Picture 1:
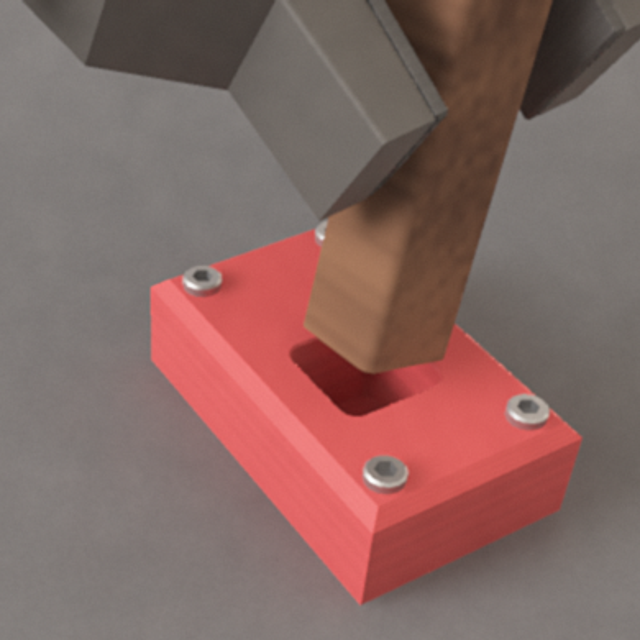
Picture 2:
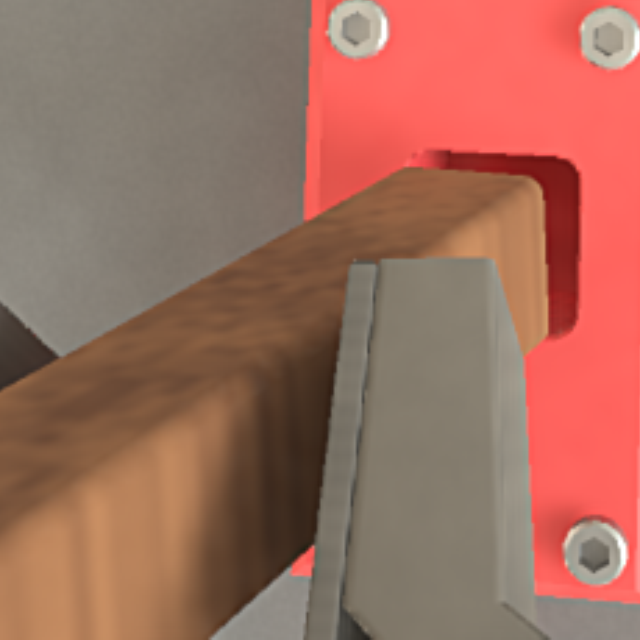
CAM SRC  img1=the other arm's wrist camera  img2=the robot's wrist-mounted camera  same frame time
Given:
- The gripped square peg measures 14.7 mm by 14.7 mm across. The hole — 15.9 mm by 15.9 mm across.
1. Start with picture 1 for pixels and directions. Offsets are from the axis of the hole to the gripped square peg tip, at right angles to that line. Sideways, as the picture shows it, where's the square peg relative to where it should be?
Too far right
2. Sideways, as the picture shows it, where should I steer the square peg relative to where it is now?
Further left
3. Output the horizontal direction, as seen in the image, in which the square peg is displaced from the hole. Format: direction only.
right
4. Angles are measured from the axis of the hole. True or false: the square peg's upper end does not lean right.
false
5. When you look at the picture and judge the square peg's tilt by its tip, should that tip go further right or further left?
The tip should go further right.
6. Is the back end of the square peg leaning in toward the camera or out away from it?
away
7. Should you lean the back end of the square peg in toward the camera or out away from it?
toward
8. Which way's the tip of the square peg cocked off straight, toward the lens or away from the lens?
Toward
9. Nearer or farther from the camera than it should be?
farther
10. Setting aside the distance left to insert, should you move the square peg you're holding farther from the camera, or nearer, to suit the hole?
Nearer
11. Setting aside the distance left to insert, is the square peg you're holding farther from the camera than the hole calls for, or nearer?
Farther
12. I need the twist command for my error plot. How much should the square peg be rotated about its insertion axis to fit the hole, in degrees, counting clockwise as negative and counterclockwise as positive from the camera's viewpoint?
-2.2°
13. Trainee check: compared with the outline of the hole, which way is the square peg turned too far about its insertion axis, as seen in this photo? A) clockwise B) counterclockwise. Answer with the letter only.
B
